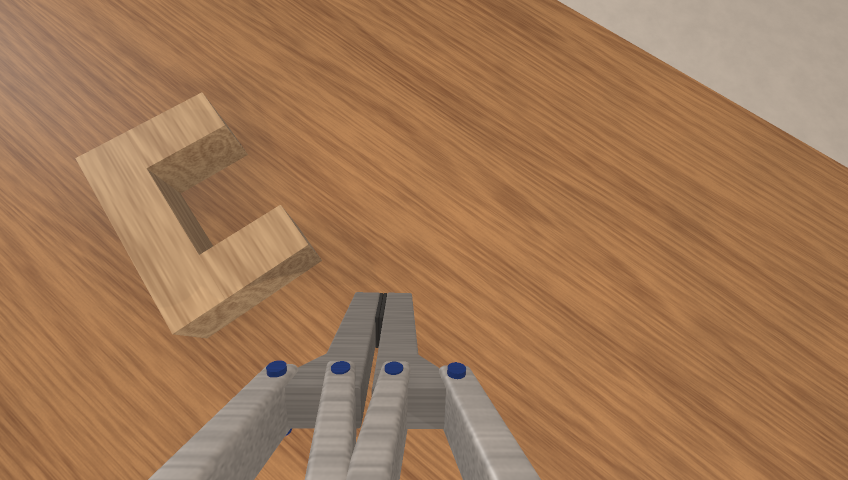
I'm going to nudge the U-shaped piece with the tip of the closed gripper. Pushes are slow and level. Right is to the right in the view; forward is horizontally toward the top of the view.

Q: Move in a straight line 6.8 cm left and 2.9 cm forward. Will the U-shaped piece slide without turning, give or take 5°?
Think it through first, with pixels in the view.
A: The push goes from (383, 307) to (211, 229).
In the view, it goes mostly left.
The center of mass is at (193, 218). Projected to the push's height, it's at (188, 214).
The push's line passes through the center of mass.
Pushing left, through the center of mass, slides it with almost no turn.
Answer: Yes
